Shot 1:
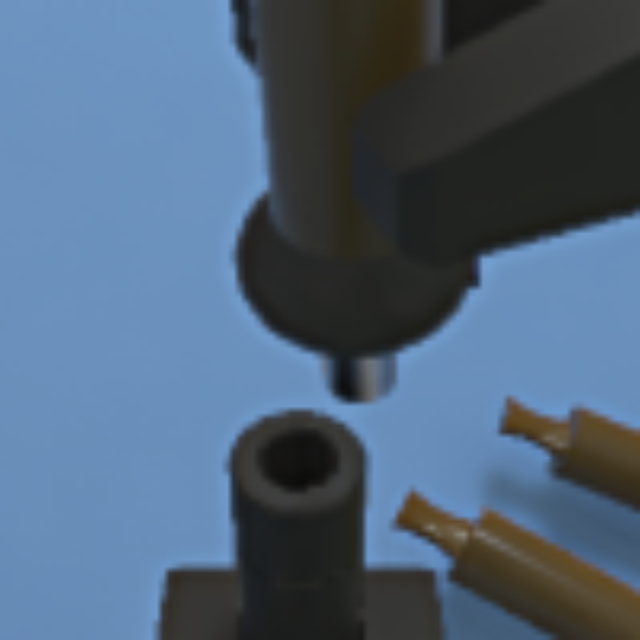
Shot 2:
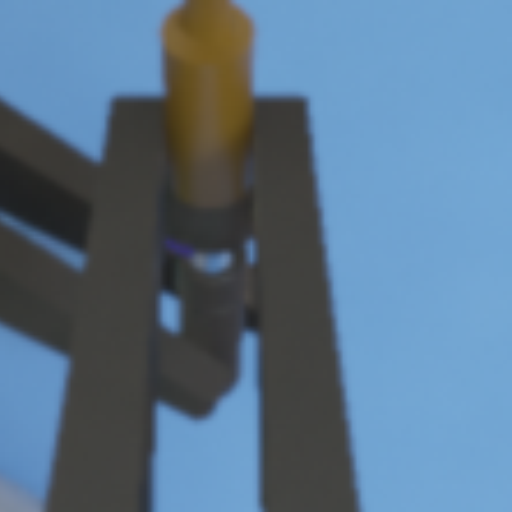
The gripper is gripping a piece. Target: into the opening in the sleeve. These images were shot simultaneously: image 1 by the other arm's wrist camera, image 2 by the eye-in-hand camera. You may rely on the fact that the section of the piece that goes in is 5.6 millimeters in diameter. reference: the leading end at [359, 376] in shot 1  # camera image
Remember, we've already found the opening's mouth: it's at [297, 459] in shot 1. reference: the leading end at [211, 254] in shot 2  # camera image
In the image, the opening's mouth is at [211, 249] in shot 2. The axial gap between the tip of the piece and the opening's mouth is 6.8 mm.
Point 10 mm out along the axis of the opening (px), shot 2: [212, 210]

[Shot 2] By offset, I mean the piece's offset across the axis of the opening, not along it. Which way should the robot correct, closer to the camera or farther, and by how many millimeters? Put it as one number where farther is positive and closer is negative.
+5.1 mm

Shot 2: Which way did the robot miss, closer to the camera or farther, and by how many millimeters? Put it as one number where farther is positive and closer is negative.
-5.1 mm
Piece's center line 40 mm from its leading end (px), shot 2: [207, 50]
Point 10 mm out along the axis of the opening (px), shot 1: [296, 368]
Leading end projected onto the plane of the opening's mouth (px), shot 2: [210, 280]
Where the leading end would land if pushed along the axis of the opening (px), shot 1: [358, 436]
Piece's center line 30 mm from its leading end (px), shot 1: [347, 47]

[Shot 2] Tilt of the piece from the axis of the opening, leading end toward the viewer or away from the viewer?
Toward

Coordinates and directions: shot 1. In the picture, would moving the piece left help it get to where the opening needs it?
Yes
